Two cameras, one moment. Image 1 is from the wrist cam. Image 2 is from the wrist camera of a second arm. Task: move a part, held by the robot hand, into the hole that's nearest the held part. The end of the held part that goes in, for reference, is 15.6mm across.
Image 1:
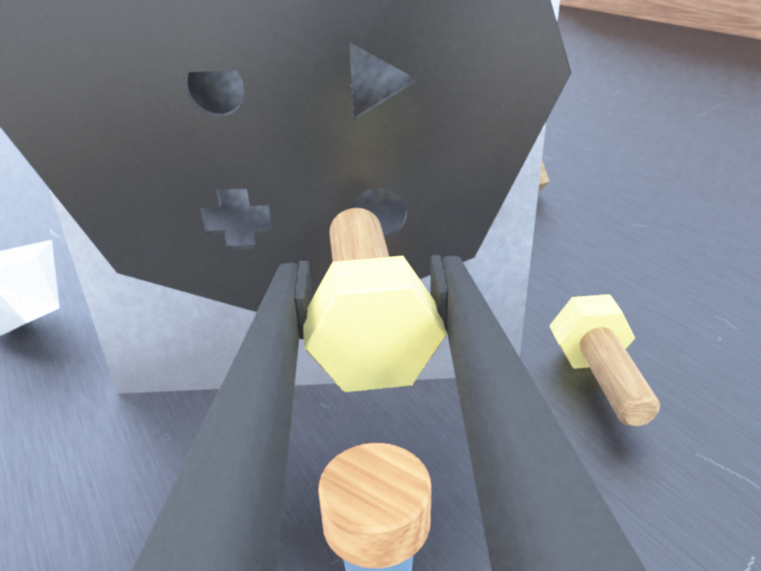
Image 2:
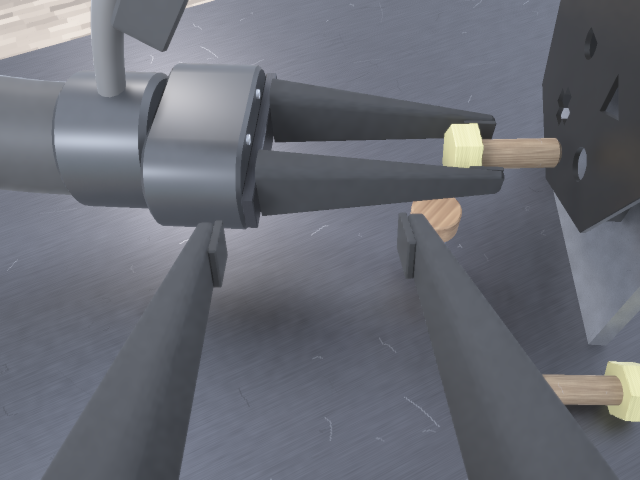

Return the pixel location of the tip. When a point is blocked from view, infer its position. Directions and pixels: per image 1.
(355, 228)
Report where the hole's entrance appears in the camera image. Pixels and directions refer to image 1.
(378, 214)
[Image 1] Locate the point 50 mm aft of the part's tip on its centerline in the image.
(373, 323)
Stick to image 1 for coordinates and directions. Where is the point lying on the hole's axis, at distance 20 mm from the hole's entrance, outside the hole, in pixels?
(380, 244)
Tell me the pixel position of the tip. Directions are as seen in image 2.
(557, 152)
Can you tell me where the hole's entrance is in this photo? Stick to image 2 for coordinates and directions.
(579, 164)
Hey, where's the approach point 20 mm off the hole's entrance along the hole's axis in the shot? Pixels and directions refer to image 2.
(540, 162)
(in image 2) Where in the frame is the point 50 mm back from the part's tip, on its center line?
(463, 154)
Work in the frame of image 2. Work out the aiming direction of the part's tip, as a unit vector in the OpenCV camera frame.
[1.00, -0.02, -0.01]
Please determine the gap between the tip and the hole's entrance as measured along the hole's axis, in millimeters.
10.1 mm
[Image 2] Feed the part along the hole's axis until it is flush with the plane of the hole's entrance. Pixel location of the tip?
(576, 153)
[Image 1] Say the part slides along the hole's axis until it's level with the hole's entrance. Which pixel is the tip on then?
(354, 214)
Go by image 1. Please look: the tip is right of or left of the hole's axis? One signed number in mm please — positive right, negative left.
-7.4
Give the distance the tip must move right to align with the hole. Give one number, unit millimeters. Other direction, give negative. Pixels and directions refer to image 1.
7.4
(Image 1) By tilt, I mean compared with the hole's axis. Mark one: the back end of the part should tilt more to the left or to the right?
left
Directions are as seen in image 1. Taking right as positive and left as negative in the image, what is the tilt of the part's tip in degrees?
-4.8°
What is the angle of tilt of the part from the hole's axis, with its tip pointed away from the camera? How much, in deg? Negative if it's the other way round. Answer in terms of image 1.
0.5
